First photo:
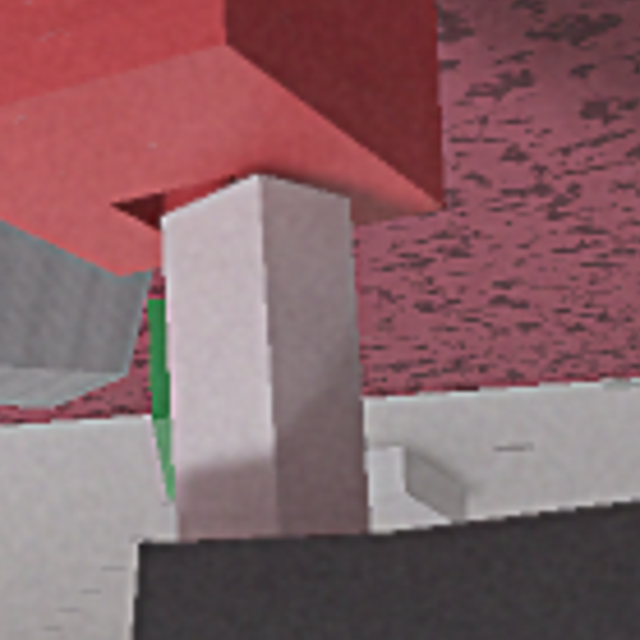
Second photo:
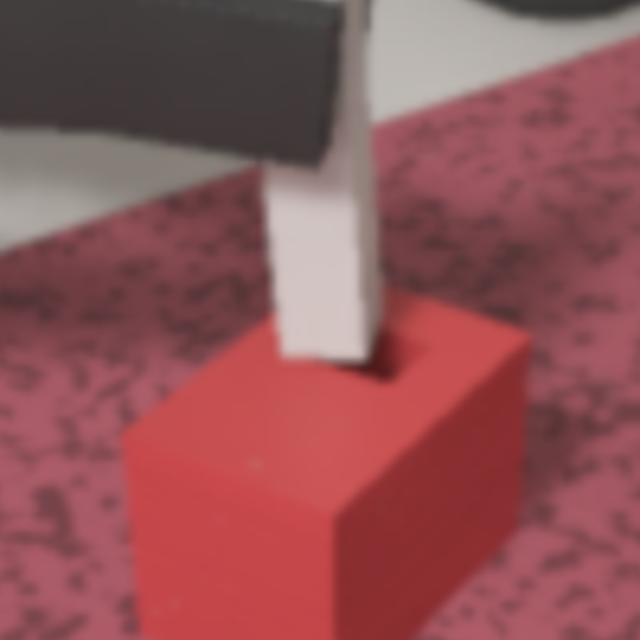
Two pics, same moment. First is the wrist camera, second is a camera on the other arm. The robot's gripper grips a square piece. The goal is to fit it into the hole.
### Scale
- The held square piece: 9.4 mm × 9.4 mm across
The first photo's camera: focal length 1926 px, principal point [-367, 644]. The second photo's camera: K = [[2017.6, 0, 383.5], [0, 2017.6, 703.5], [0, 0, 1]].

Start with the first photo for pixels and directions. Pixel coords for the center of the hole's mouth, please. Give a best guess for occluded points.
[197, 206]
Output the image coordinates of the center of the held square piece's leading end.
[254, 207]
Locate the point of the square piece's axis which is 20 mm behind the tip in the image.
[269, 471]
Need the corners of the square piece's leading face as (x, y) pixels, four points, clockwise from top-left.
[161, 216], [258, 173], [349, 198], [250, 239]
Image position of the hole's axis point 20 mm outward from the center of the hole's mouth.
[206, 465]
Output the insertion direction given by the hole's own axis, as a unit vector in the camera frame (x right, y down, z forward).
[-0.01, -1.00, 0.10]
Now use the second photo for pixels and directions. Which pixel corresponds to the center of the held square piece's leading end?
[332, 333]
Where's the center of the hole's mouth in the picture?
[374, 353]
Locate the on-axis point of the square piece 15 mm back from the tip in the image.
[323, 214]
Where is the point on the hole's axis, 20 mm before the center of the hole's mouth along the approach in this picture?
[374, 191]
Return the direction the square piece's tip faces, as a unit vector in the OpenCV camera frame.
[0.05, 0.73, 0.68]
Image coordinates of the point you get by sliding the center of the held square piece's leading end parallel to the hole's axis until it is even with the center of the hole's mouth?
[332, 344]
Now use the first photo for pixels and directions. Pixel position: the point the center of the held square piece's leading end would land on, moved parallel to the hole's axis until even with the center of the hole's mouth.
[253, 188]
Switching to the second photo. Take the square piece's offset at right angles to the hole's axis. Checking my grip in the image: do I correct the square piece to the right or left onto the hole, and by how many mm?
Right, 4.7 mm
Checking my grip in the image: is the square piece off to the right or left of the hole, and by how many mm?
Left, 4.7 mm
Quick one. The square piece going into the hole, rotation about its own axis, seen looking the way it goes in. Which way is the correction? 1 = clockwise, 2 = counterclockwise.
1
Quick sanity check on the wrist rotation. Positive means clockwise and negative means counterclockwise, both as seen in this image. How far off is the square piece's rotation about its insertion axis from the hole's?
-20°
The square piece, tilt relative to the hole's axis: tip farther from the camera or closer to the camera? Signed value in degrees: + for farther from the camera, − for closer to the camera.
1
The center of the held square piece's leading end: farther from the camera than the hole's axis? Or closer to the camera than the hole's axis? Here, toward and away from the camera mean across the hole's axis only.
farther
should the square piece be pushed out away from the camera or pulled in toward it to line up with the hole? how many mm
pulled in toward the camera, 1.7 mm
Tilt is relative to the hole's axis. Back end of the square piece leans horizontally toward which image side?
Left
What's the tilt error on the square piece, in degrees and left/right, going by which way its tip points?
3° right
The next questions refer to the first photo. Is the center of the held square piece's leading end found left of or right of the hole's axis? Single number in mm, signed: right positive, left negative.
4.1
